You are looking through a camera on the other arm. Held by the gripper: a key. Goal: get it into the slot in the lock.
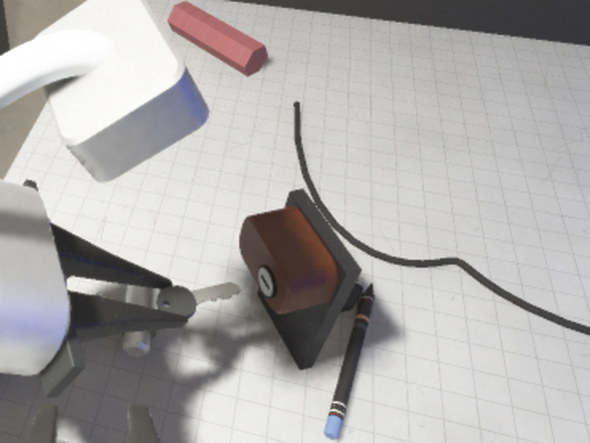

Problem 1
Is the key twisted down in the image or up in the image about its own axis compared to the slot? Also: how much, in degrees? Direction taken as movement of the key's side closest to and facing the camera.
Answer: Can't tell exactly from this view: somewhere between 15° up and 28° down. I'd look again from closer, or from another side.

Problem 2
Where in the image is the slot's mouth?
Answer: (265, 282)

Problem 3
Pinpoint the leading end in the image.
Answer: (238, 288)

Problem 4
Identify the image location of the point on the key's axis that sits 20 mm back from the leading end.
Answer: (202, 297)

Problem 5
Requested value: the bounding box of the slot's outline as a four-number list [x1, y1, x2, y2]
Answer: [260, 273, 269, 290]

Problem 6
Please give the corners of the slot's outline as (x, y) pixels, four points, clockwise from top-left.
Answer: (261, 273), (269, 287), (268, 290), (260, 276)

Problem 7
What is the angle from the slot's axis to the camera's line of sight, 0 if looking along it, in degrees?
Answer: 66

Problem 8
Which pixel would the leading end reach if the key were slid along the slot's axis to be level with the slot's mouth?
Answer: (263, 282)

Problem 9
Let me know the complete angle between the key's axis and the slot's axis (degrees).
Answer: 1
